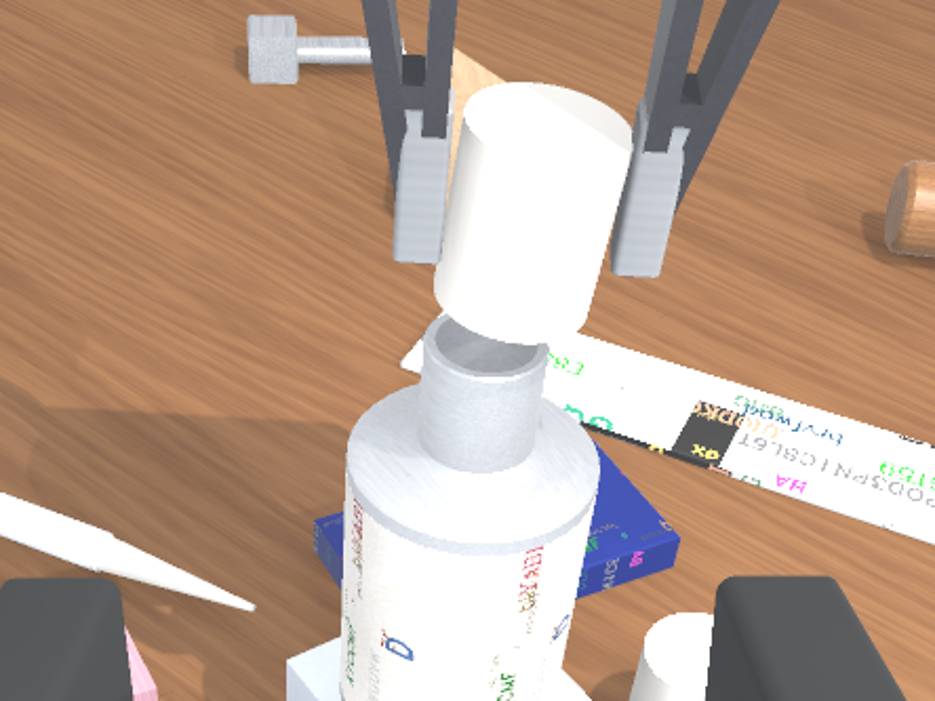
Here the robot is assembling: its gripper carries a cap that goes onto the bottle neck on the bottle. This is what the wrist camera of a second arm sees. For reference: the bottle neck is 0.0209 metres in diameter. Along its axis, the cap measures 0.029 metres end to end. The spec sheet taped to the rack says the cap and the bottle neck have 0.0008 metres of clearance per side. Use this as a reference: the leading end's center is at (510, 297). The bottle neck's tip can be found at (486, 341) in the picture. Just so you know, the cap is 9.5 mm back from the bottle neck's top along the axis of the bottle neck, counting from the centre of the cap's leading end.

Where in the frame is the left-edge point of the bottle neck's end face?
(426, 334)
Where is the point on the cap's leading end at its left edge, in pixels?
(433, 283)
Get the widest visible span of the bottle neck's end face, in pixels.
121 px
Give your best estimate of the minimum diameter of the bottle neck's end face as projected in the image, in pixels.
71 px
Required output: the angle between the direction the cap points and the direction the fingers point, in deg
6.4°
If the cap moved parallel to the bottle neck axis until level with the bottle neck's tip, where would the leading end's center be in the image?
(504, 348)
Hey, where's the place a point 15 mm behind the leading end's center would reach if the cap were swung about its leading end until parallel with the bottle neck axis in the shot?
(521, 211)
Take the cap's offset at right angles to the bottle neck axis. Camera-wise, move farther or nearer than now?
Farther
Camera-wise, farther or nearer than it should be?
Nearer
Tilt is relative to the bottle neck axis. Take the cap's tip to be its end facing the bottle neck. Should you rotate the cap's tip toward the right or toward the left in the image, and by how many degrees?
Toward the right, 5.1°
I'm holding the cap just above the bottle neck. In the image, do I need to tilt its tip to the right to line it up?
Yes
